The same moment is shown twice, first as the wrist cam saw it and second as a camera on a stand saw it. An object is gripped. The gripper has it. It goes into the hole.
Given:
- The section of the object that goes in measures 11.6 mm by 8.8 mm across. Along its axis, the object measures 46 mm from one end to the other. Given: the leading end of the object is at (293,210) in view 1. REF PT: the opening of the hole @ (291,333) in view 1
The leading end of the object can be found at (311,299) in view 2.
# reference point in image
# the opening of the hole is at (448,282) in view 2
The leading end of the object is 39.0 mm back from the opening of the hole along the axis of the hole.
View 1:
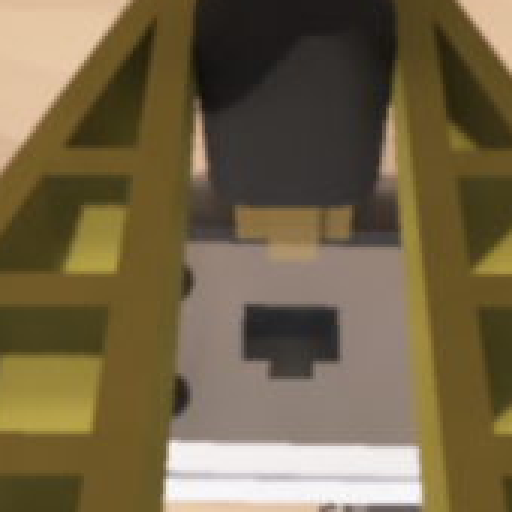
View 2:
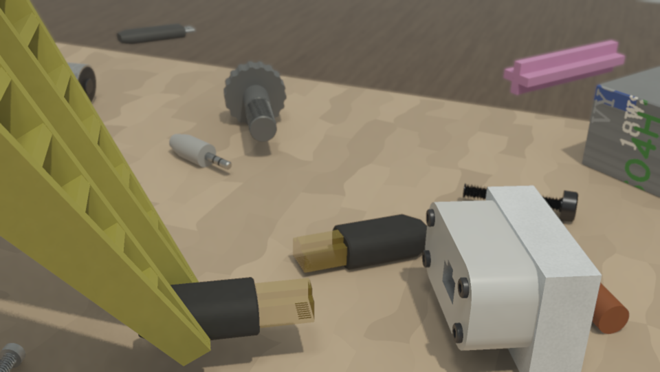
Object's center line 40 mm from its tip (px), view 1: (294,32)
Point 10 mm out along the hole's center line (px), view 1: (297,310)
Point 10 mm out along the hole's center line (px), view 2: (413,283)
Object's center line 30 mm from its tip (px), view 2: (200,311)
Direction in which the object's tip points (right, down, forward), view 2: [0.98, -0.08, 0.17]
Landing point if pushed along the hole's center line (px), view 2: (450,293)
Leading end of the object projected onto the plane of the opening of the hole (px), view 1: (271,315)

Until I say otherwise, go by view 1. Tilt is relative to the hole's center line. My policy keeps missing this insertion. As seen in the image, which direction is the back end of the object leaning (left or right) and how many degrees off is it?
Left, 4 degrees

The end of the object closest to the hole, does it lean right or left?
It leans right.

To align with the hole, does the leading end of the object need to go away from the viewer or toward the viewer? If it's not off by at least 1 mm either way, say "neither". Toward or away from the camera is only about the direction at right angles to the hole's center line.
Toward

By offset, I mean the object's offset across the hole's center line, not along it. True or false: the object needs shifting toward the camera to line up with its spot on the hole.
True

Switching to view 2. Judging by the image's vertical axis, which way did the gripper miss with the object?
Down
